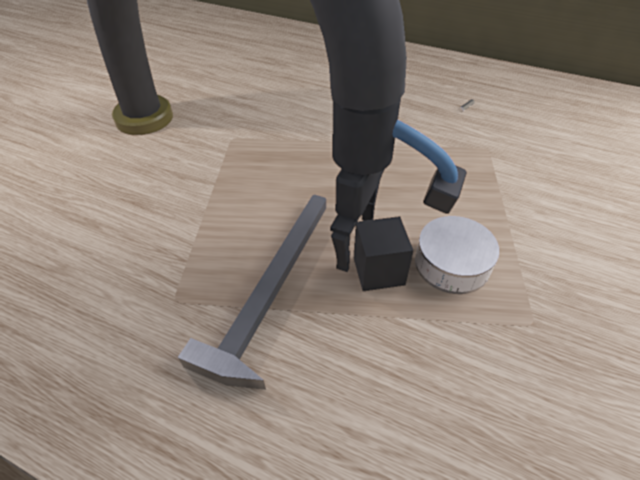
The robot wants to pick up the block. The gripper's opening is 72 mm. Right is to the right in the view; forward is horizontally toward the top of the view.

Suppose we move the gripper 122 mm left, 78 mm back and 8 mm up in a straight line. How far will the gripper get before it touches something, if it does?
All the way
